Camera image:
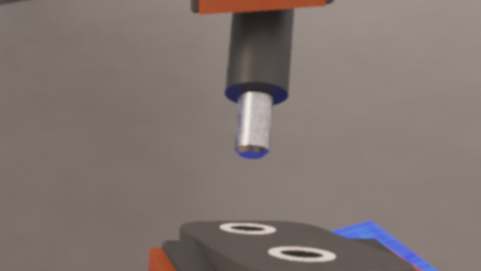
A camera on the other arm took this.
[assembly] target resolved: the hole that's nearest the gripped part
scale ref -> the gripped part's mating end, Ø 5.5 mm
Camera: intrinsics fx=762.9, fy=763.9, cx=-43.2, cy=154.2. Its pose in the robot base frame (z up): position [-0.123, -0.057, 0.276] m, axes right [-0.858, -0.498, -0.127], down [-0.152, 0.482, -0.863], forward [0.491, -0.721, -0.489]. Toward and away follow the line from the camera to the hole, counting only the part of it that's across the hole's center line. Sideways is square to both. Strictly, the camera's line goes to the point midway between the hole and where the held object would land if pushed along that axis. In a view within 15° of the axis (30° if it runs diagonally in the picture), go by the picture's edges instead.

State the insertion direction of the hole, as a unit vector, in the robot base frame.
[-0.11, 0.41, -0.90]
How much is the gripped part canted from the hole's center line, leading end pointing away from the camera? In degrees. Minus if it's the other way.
-25
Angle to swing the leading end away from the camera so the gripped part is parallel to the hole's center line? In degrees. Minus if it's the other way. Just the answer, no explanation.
25
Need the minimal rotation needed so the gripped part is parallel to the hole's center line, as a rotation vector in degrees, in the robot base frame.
[-25, -2, 2]
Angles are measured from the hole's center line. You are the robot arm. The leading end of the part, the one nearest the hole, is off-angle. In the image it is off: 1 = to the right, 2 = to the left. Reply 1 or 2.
2
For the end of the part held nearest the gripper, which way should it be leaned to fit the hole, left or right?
left
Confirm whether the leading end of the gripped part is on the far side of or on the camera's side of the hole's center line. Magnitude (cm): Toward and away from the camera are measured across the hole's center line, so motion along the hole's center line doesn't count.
0.40 cm to the camera's side
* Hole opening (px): (247, 228)
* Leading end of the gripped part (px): (251, 155)
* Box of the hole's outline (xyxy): [229, 225, 266, 231]
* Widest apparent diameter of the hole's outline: 37 px
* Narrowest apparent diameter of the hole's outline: 6 px
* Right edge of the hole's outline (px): (266, 229)
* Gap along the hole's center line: 1.31 cm
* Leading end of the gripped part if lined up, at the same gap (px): (249, 152)
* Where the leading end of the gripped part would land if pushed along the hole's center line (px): (249, 232)
